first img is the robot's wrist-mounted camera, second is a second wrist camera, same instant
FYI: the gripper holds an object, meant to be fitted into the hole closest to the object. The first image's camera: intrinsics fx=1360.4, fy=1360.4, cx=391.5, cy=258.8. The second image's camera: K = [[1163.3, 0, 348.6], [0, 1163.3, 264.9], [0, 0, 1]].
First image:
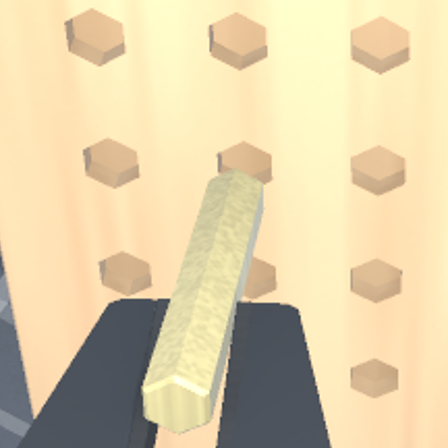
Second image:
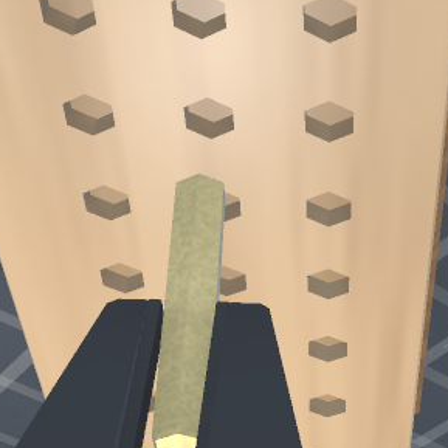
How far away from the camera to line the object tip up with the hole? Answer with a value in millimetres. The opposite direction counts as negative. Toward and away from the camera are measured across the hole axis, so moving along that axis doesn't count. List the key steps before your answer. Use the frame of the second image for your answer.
The second image: leading end at [201, 188], hole at [209, 118]
The first image: leading end at [237, 192], hole at [244, 167]
Let g be the gap along the axis, d the offset away from the second image's camera, and s the offset to the right in the second image
s ≈ 0.3 mm
In the second image it looks 8.7 mm out along the axis: 0.68 g + 0.73 d = 8.7
In the first image it looks 2.9 mm out along the axis: 0.57 g - 0.82 d + 0.01 s = 2.9
Solving: g = 9.5 mm, d = 3.1 mm
Answer: -3.1

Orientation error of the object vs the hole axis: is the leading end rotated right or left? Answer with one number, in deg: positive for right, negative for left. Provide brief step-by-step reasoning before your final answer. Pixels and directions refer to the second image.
Leading end at [201, 188]
30 mm back along its center line: [184, 400]
If it were straight, that would be at [171, 389]
The difference has a component of 14.0 px right
At about 9.33 px/mm, that's 14.0 / 9.33 = 1.5 mm
Its back end leans asin(1.5 / 30) = 3° that way, so its leading end points left
Answer: -3

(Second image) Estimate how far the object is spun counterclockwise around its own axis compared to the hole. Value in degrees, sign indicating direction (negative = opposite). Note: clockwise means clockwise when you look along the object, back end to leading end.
0

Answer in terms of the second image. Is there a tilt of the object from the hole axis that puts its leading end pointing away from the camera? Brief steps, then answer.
If it were straight, the object would be seen about 47° from end-on
It's seen about 50° from end-on
Its back end leans 50 - 47 = 3° away from the camera, so its leading end points toward the camera
Answer: no
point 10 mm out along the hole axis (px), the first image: [235, 219]
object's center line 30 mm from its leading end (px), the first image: [187, 367]
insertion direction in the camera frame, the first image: [0.02, -0.62, 0.79]
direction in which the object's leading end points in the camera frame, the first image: [0.05, -0.56, 0.83]
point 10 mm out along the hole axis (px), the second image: [200, 174]
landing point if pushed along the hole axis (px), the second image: [208, 136]
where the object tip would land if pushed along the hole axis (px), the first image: [246, 144]
